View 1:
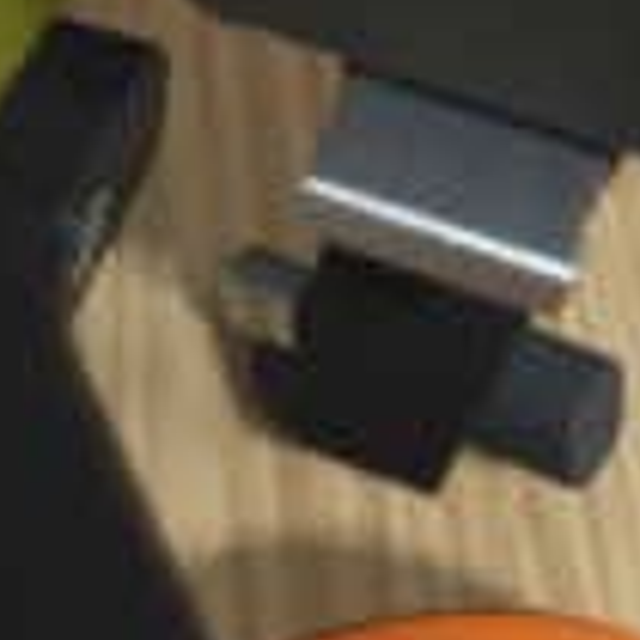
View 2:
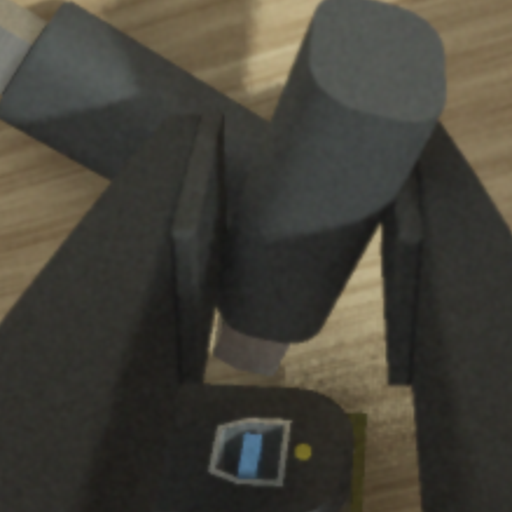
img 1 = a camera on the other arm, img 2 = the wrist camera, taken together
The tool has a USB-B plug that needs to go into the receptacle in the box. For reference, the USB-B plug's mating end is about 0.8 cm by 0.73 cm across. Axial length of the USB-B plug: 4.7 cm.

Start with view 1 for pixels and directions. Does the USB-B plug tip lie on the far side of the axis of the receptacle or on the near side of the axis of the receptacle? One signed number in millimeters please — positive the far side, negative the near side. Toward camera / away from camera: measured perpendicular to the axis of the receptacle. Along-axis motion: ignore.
0
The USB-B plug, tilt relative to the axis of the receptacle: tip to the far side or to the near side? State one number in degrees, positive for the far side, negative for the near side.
20.7
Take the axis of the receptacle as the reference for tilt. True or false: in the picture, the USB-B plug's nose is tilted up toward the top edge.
True
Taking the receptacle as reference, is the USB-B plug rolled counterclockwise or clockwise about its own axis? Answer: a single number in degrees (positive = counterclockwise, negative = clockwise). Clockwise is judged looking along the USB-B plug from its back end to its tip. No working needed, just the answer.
3.1
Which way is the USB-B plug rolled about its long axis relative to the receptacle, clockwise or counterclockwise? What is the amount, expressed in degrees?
3.1 degrees counterclockwise
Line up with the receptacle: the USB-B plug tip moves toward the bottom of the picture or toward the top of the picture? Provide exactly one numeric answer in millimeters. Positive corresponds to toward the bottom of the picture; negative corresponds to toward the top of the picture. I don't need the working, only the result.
0
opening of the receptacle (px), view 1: x=91, y=232
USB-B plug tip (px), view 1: x=236, y=278
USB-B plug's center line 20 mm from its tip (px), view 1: x=379, y=336
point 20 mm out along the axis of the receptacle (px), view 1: x=245, y=280
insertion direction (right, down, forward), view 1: [-0.92, -0.26, 0.31]
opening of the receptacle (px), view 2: x=250, y=450
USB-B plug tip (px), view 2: x=245, y=340
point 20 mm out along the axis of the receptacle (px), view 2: x=245, y=334
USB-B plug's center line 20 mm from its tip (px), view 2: x=292, y=240
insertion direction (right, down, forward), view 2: [-0.05, 0.85, 0.52]
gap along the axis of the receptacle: 19 mm
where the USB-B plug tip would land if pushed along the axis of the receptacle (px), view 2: x=249, y=449
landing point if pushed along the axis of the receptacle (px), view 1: x=91, y=232
